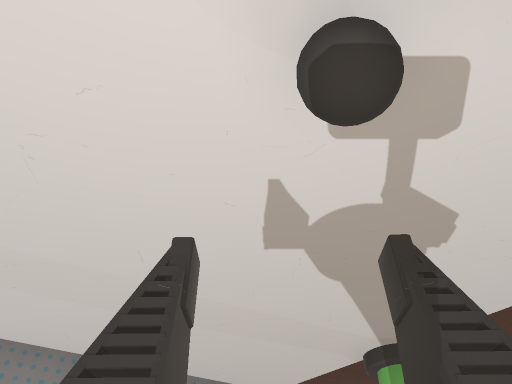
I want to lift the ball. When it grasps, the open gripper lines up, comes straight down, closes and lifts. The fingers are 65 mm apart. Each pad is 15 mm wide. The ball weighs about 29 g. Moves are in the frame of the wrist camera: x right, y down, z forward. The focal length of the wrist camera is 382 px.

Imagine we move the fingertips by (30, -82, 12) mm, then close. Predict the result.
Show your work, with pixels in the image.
Open fingertips: (279, 30) and (450, 27)
Their height above the table: 28 mm
Way in: clear.
The fingers overlap it by 11 mm from their tips.
They meet a corner or a slope.
That's too steep for friction to hold.
Answer: It slips out as the fingers close.
